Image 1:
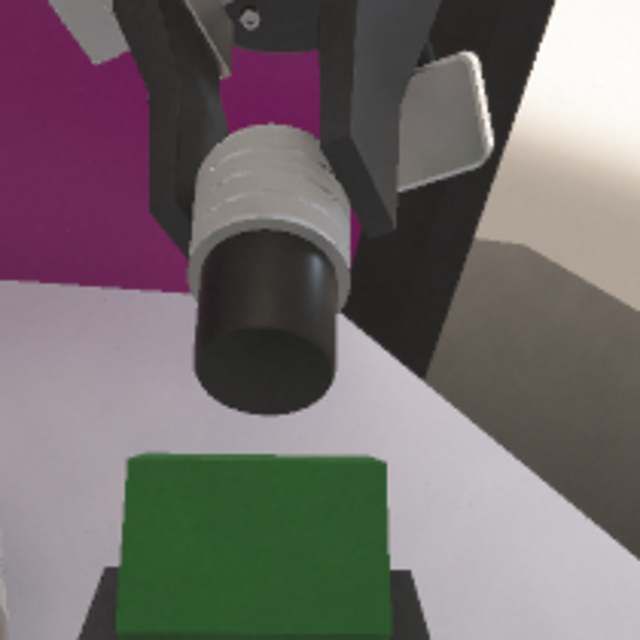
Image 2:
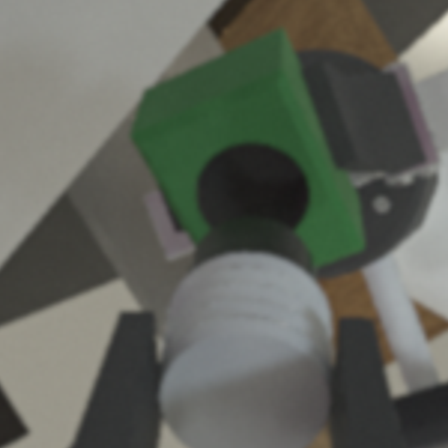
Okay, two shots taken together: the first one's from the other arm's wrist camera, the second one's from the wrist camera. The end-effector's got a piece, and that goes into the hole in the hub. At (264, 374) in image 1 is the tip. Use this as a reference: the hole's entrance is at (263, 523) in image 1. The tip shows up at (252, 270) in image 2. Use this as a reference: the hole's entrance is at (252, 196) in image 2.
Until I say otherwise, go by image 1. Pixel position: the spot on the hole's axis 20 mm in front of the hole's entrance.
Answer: (265, 418)
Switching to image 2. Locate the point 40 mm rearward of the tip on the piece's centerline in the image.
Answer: (245, 390)
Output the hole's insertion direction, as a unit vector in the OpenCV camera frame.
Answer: [-0.01, -0.62, 0.78]
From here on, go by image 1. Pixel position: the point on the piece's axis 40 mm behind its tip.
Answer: (273, 201)
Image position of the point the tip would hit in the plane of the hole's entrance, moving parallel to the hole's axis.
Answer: (262, 517)
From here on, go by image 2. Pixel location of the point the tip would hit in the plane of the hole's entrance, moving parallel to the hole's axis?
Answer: (256, 204)
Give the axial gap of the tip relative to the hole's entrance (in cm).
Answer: 2.74 cm
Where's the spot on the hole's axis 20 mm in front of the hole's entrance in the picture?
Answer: (250, 242)
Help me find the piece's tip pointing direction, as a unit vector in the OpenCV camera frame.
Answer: [-0.01, -0.57, 0.82]
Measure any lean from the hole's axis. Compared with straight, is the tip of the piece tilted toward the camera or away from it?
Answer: The tip is tilted 3° away from the camera.
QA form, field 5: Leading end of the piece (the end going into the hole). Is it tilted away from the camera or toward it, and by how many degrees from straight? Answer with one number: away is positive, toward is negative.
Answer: 3°
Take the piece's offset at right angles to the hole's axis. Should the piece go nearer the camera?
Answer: Yes
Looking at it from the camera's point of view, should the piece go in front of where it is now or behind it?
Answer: front
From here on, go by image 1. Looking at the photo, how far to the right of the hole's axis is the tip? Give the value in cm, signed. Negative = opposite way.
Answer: -0.03
